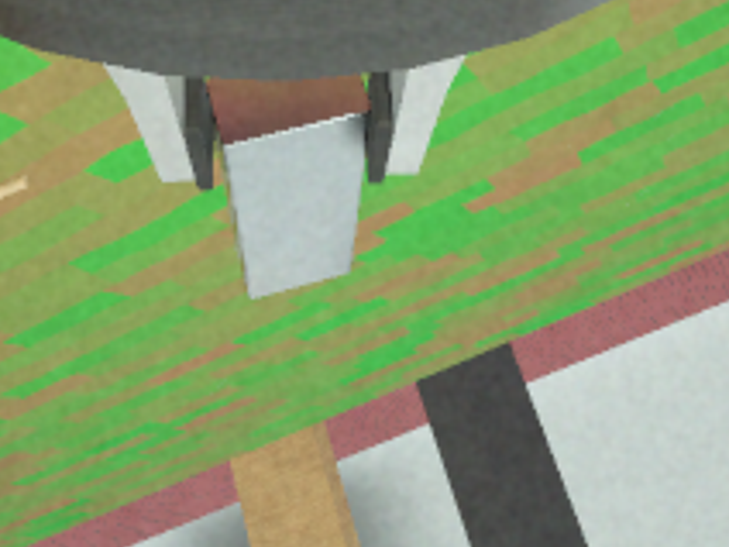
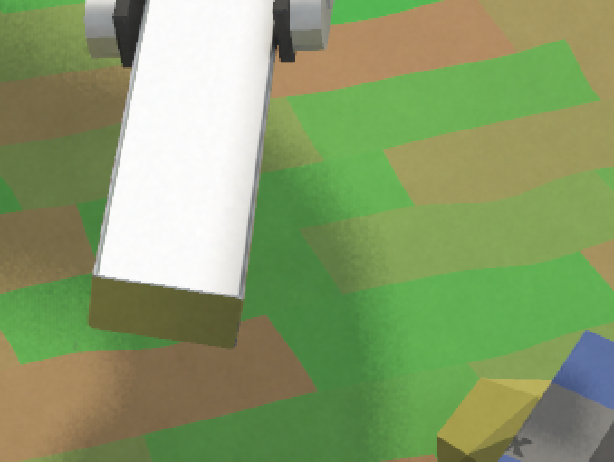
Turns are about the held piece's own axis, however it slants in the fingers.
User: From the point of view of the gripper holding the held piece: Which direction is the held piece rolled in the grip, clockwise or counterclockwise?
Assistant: counterclockwise
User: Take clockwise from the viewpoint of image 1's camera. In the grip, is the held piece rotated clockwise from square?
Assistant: no
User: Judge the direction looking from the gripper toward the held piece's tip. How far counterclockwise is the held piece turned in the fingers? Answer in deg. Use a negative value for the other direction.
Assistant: 14
